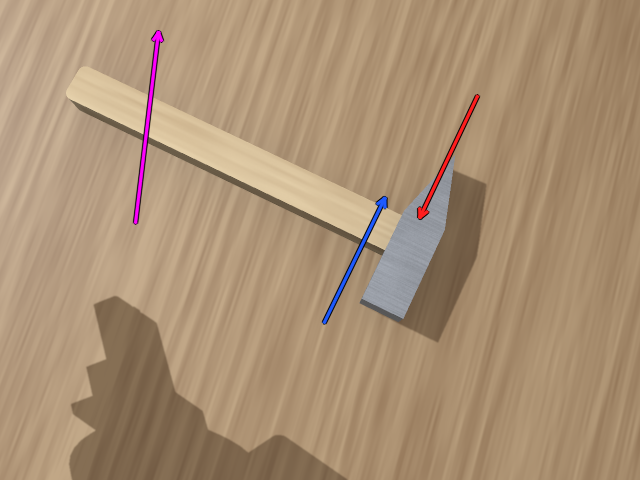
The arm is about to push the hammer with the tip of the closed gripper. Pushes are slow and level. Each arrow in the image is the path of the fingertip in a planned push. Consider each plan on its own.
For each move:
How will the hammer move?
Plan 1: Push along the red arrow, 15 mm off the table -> It slides, and turns clockwise by about 15° (seen from above).
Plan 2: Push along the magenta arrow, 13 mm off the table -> It slides, and turns clockwise by about 20° (seen from above).
